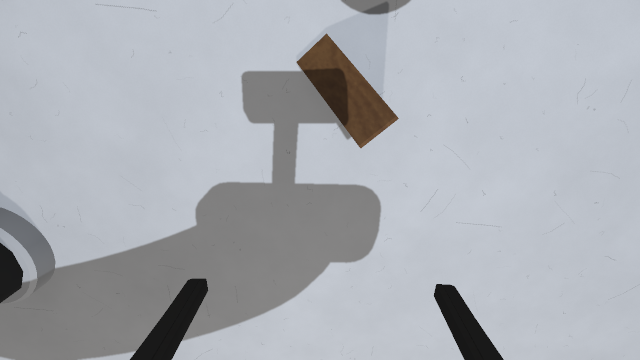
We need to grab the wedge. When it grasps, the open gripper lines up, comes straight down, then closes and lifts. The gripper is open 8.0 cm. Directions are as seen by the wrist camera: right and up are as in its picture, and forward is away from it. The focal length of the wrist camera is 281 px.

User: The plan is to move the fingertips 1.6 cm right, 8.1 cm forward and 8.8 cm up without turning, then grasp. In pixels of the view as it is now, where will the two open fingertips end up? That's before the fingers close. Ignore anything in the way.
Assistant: (282, 100) and (407, 102)

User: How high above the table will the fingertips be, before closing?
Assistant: 1.7 cm

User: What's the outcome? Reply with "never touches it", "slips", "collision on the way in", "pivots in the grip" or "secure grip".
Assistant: secure grip

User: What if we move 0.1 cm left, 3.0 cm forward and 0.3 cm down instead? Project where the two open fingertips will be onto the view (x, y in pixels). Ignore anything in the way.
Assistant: (231, 267) and (405, 271)

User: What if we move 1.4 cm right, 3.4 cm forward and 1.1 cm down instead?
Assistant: (266, 279) and (435, 283)
